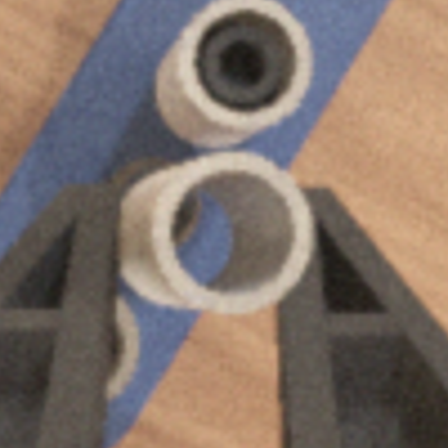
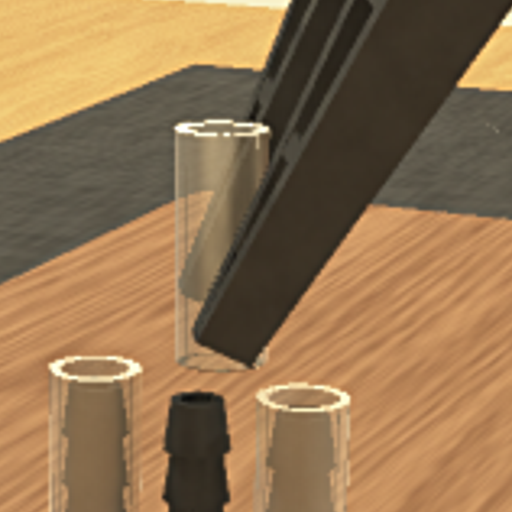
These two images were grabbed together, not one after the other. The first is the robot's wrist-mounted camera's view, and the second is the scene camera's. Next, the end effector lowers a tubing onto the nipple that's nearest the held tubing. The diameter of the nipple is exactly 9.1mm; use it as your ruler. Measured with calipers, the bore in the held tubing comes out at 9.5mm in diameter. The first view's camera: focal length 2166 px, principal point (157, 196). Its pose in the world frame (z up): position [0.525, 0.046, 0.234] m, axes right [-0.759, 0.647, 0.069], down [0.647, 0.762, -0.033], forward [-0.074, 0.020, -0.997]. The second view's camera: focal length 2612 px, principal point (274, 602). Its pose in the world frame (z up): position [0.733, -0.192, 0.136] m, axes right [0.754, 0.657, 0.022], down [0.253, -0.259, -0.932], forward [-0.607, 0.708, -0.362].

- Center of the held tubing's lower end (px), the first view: (179, 238)
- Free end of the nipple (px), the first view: (157, 203)
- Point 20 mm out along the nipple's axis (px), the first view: (174, 196)
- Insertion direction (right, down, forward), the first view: [-0.07, 0.03, 1.00]
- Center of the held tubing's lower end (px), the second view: (220, 362)
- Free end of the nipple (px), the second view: (197, 398)
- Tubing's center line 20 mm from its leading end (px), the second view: (221, 210)
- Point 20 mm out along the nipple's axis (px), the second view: (199, 249)
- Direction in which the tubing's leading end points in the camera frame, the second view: [-0.01, 0.95, 0.31]
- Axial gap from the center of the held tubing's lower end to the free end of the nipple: 4.5 mm
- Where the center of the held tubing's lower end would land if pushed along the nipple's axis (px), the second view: (220, 394)
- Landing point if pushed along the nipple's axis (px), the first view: (175, 238)
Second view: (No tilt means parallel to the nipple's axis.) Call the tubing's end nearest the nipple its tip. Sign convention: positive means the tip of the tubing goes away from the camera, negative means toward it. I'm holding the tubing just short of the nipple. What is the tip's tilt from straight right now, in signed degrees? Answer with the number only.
-3
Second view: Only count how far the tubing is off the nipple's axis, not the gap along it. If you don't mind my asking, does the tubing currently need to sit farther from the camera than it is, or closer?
closer
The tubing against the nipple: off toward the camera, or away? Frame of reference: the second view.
away
